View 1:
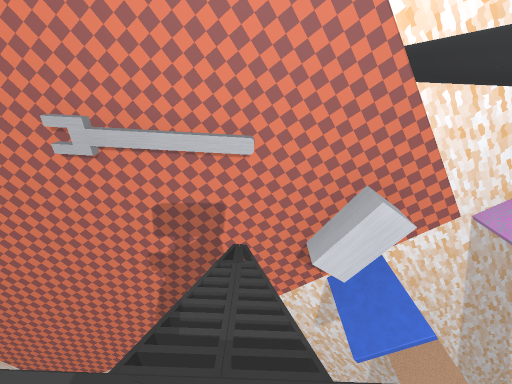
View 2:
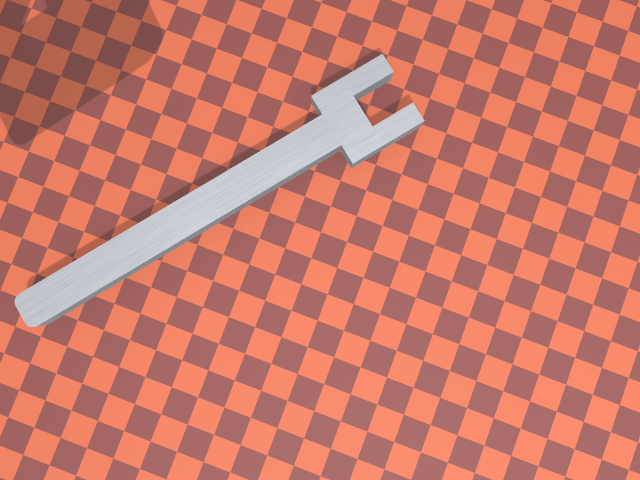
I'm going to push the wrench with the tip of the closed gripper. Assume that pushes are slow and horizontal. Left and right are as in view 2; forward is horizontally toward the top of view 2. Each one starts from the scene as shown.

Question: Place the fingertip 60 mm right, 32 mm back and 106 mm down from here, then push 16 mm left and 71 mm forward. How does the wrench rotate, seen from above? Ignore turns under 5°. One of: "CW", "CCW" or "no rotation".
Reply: CW

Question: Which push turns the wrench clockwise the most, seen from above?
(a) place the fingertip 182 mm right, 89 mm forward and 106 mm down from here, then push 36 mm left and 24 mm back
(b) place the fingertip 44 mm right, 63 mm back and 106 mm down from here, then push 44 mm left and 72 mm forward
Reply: (b)

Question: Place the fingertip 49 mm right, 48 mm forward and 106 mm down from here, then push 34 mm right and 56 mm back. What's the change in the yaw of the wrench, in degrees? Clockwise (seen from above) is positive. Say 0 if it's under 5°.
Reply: -26

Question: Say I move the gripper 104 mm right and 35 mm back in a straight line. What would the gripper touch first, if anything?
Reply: Nothing

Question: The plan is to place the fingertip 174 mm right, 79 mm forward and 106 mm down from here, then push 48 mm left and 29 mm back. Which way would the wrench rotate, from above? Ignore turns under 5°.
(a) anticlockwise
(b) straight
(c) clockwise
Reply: b

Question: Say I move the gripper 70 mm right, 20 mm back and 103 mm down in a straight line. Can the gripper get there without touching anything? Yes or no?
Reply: Yes

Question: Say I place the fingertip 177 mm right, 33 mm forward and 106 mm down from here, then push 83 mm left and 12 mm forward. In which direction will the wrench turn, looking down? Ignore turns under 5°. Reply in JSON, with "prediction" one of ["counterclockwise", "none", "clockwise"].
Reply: {"prediction": "counterclockwise"}

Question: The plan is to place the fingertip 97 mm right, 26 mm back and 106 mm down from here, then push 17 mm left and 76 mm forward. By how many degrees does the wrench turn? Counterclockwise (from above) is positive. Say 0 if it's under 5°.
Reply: -16

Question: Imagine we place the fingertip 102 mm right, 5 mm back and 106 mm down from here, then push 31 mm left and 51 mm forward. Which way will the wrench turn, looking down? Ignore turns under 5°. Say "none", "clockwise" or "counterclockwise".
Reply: clockwise

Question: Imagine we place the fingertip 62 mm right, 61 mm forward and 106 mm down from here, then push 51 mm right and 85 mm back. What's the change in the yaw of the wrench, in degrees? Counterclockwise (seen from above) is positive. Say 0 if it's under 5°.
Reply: 37

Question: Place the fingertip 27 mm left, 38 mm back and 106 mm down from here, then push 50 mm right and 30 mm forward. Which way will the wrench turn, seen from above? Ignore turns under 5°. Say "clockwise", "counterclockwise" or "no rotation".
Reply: no rotation

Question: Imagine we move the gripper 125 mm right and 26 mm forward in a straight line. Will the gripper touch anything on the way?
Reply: No

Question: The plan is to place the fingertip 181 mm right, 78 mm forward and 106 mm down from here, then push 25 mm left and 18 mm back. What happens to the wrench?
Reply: It slides along with almost no turn.
